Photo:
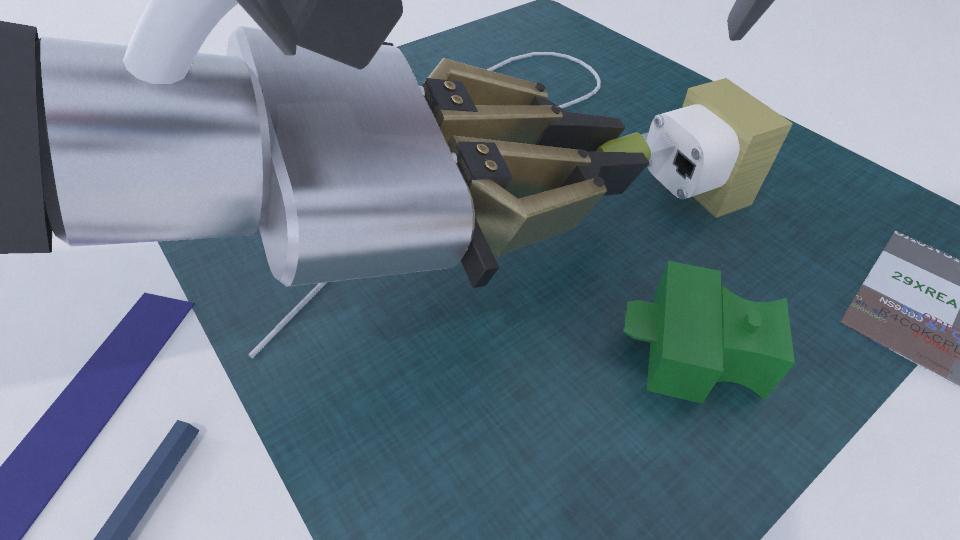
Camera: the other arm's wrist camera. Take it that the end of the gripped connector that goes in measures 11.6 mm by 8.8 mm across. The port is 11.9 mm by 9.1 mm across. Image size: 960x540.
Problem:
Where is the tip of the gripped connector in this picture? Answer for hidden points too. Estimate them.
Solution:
(667, 140)
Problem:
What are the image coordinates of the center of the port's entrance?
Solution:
(684, 164)
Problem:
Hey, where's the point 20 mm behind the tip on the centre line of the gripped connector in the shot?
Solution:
(632, 151)
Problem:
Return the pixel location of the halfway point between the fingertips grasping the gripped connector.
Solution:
(620, 156)
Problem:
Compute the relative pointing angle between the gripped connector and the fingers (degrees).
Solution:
23°
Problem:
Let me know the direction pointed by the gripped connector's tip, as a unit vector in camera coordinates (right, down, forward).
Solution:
[0.92, -0.31, 0.22]
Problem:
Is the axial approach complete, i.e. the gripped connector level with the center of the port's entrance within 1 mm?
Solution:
Yes
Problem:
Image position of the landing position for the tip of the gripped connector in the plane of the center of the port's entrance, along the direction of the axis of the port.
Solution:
(669, 140)
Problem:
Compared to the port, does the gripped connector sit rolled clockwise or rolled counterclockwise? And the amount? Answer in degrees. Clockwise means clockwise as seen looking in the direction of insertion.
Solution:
Clockwise, 15°
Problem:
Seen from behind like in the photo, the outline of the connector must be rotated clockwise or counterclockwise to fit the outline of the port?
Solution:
counterclockwise
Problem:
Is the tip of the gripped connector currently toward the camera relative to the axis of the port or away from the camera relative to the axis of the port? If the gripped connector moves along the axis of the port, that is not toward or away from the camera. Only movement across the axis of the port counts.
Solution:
Away
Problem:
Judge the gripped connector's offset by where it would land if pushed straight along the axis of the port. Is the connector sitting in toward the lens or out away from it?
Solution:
out
